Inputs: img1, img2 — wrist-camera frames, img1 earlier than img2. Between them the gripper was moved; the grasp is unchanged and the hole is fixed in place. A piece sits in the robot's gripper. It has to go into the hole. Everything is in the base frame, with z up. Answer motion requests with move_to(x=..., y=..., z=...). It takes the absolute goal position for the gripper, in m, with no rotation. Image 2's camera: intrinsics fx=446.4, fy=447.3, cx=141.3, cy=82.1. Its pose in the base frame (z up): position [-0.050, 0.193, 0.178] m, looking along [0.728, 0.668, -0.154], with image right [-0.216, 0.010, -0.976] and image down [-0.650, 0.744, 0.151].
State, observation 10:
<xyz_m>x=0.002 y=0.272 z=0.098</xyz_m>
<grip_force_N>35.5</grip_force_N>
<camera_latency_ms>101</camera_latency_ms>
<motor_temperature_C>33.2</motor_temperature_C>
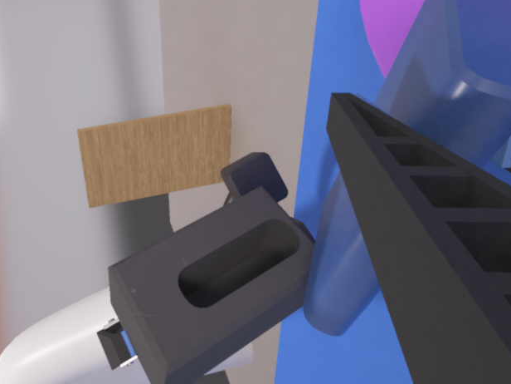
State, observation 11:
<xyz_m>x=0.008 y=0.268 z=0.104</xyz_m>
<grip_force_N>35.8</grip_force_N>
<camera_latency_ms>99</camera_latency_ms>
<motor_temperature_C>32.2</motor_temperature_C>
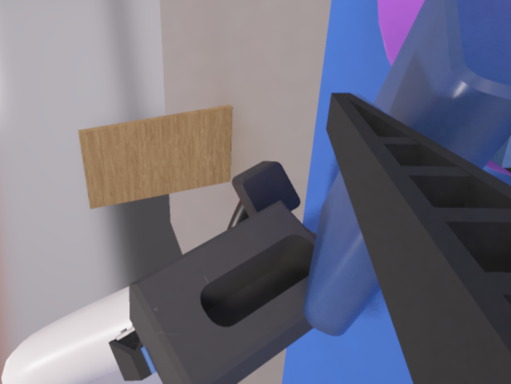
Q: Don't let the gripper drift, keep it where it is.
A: move_to(x=0.008, y=0.268, z=0.104)
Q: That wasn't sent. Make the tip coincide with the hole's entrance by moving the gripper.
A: move_to(x=0.015, y=0.286, z=0.121)
